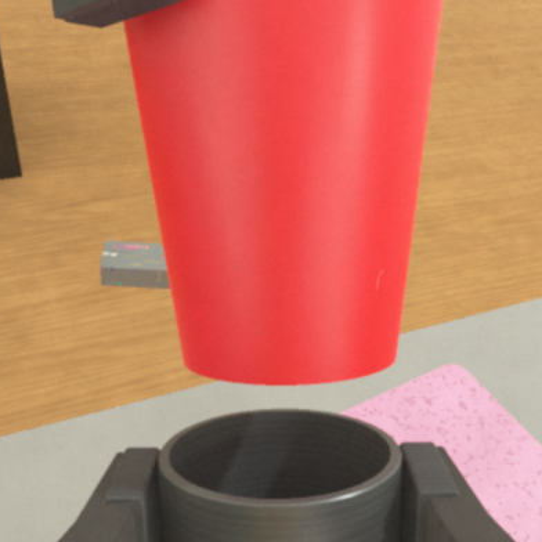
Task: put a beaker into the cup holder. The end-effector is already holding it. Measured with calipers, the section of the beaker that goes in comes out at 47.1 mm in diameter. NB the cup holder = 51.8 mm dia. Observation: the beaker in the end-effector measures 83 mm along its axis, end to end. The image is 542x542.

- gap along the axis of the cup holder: 23.1 mm
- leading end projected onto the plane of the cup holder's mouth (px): [291, 451]
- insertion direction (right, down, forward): [0.03, 0.98, 0.21]
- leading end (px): [289, 355]
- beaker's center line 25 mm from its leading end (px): [286, 243]
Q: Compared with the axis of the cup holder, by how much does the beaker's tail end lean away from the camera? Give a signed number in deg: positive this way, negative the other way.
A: 0.6
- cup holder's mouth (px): [279, 447]
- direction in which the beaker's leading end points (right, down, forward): [0.03, 0.98, 0.20]
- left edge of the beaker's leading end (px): [184, 357]
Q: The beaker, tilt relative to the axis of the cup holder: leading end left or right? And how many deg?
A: 0.2° right
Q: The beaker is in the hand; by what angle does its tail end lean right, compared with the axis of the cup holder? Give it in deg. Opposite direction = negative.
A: -0.2
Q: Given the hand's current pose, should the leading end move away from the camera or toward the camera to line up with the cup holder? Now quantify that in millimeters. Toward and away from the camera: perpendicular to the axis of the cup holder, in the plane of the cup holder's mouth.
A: 2.5 mm away
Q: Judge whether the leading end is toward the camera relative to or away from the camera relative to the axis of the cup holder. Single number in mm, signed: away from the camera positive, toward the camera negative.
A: -2.5
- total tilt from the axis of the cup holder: 0.6°
